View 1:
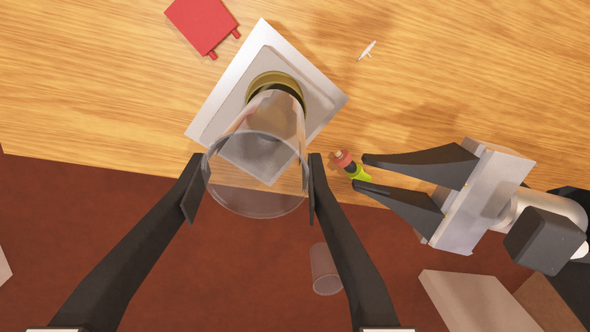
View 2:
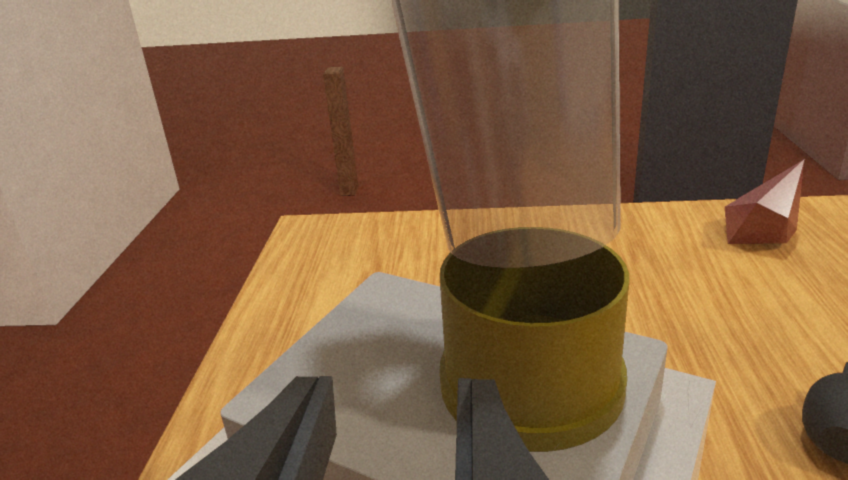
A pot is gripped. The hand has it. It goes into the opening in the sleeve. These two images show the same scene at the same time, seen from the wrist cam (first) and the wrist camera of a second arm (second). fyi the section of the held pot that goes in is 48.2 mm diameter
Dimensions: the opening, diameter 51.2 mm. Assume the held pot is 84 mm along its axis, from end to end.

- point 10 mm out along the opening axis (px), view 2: (532, 240)
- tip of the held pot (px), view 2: (531, 231)
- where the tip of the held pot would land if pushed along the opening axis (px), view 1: (274, 113)
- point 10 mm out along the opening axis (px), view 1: (276, 117)
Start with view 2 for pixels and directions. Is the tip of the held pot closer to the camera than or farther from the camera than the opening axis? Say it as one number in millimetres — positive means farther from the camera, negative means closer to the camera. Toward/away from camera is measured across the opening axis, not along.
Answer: 0.7
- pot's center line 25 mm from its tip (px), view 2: (521, 144)
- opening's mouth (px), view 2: (532, 270)
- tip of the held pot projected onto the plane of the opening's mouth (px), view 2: (531, 269)
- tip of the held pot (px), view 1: (275, 118)
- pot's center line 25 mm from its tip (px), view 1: (270, 131)
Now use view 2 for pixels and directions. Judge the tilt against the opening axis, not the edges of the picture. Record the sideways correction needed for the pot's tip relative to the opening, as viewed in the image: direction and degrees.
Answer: Left, 7°
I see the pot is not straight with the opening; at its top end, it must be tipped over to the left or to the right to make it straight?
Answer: It must be tipped to the right.
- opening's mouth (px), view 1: (275, 113)
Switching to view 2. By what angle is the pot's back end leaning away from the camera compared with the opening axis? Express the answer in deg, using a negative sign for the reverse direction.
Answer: 7
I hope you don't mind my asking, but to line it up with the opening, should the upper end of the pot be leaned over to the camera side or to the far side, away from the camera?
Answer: Camera side
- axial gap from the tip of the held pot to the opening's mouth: 12.5 mm
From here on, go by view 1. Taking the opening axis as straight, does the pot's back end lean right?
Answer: no
